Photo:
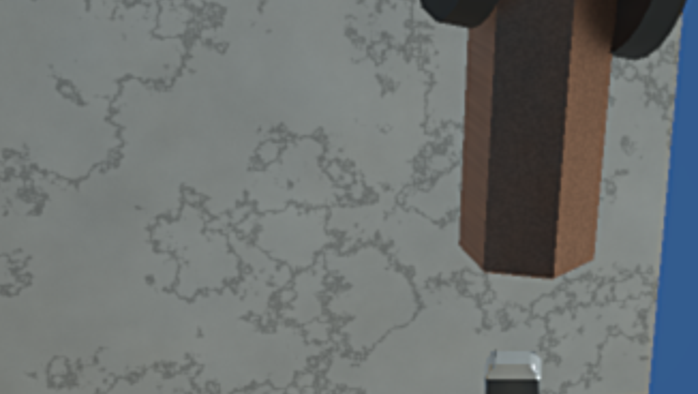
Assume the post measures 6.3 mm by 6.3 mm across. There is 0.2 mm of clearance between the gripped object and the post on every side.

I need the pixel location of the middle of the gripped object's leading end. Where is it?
(525, 254)

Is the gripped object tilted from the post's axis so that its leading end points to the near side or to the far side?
Far side

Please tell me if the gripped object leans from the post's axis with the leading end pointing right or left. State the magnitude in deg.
4 degrees left

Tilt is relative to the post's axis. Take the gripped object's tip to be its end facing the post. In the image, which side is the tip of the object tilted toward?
Left

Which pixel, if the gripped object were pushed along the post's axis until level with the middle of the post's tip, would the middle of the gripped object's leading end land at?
(526, 355)

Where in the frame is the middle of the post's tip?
(512, 357)

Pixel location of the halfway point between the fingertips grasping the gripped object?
(529, 34)

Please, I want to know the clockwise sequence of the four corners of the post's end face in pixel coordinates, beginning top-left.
(490, 349), (535, 349), (535, 366), (489, 366)

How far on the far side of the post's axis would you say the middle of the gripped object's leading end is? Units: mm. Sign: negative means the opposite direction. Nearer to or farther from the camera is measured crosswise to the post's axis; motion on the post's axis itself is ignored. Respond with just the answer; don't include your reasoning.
1

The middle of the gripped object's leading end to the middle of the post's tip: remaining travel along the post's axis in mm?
12 mm

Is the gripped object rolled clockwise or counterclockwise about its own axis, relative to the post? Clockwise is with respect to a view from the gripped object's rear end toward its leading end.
Counterclockwise

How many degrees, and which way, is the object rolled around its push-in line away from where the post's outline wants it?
23° counterclockwise.
